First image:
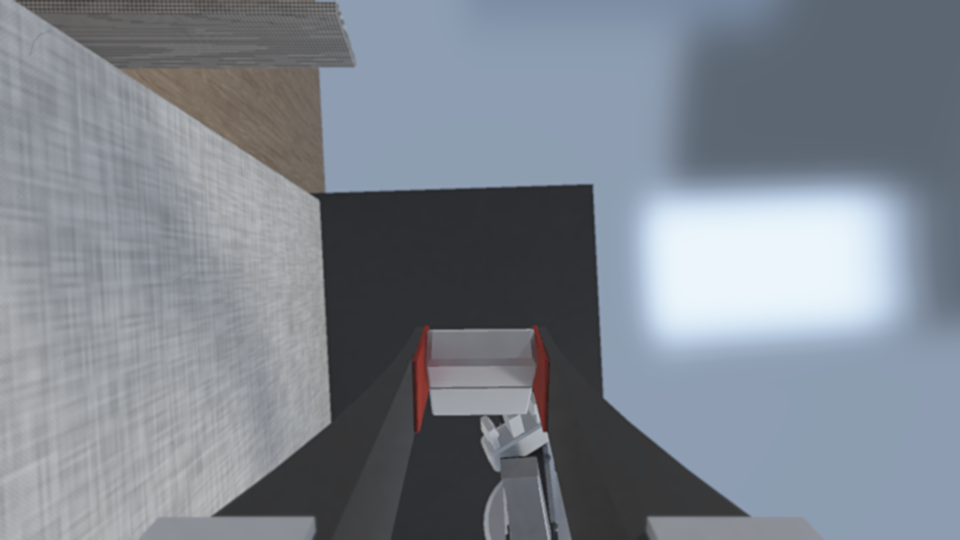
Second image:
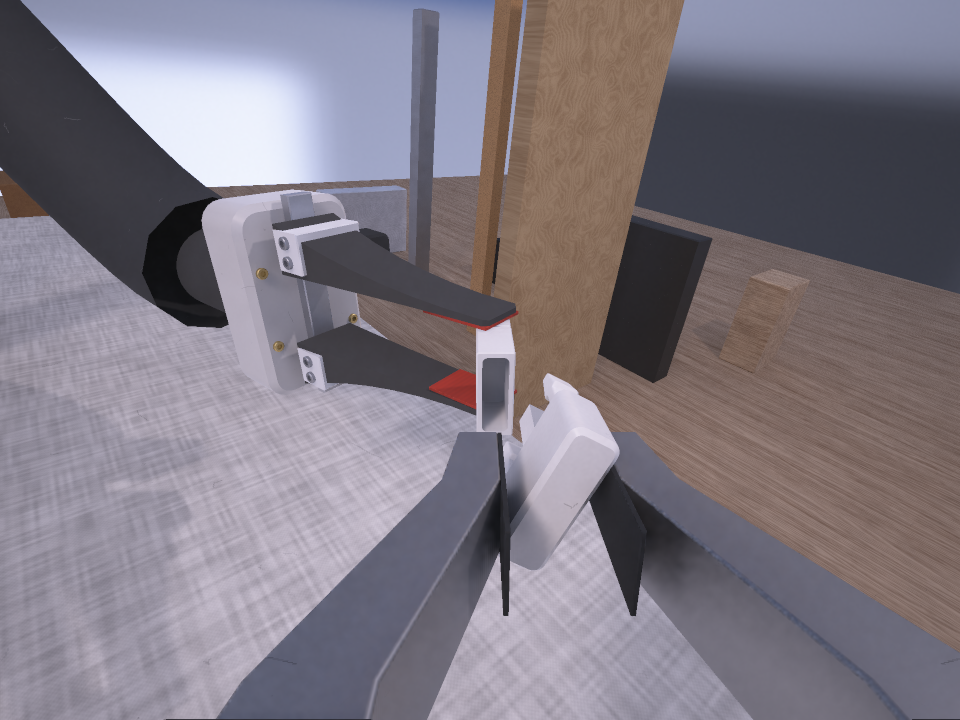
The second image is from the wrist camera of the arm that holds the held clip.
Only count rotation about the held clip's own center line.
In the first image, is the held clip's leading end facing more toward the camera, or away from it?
toward
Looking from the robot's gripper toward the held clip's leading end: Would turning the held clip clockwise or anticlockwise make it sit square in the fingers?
anticlockwise
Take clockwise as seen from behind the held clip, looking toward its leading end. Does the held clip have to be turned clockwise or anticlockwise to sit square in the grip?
anticlockwise
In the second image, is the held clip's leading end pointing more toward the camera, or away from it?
away
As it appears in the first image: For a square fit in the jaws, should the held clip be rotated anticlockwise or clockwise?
clockwise
